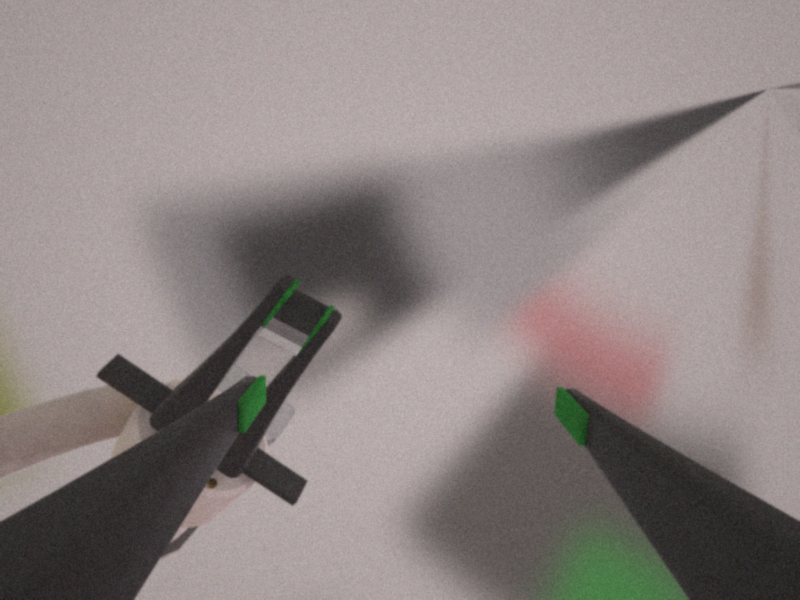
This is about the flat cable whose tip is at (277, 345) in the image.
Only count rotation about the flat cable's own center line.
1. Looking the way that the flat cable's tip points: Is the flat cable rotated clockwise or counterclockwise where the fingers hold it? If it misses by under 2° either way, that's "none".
Clockwise
